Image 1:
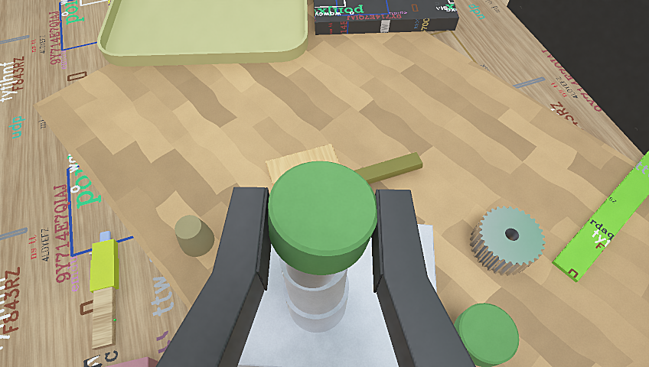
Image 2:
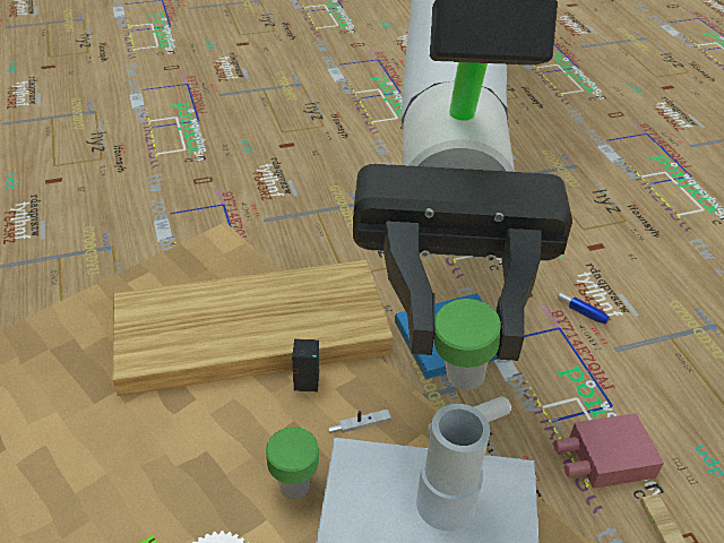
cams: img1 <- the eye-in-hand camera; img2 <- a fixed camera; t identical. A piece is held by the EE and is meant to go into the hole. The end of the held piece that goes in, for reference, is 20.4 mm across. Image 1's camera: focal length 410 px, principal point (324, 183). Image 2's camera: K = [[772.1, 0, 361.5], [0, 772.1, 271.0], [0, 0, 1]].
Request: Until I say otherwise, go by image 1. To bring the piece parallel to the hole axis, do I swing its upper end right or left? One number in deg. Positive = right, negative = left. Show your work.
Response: Tip at (311, 263)
30 mm back along its center line: (321, 218)
If it were straight, that would be at (308, 224)
The difference has a component of 13.0 px right
At about 3.69 px/mm, that's 13.0 / 3.69 = 3.5 mm
Its upper end leans asin(3.5 / 30) = 7° that way, so its tip points left
Final answer: -7

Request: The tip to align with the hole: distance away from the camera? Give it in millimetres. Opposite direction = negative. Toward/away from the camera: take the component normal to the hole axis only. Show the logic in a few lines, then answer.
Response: Image 1: tip at (311, 263), hole at (314, 256)
Image 2: tip at (465, 374), hole at (460, 427)
Let g be the gap along the axis, d the offset away from image 1's camera, and s the offset to the right in image 1
s ≈ -1.0 mm
In image 1 it looks -2.1 mm out along the axis: 0.35 g + 0.94 d + 0.01 s = -2.1
In image 2 it looks 23.8 mm out along the axis: 0.59 g - 0.77 d - 0.24 s = 23.8
Solving: g = 24.9 mm, d = -11.5 mm
Final answer: +11.5

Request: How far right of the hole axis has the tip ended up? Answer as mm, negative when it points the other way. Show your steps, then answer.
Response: Tip at (311, 263), hole at (314, 256)
Gap along the axis ≈ 24.7 mm
Pushed straight in, it lands at (313, 285)
Its miss has a component of 2.7 px left
Scale that way ≈ 2.56 px/mm
Offset = 2.7 / 2.56 = 1.1 mm
Final answer: -1.1

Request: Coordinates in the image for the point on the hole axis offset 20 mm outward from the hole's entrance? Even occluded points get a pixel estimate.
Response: (312, 236)

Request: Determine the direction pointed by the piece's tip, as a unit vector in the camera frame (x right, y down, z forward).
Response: [-0.11, 0.56, 0.82]

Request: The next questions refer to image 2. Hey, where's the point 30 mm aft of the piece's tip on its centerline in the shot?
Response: (466, 334)

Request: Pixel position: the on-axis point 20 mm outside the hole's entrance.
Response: (466, 401)

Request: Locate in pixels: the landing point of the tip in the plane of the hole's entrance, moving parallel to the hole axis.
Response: (459, 407)

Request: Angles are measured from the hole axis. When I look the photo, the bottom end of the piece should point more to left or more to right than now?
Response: left
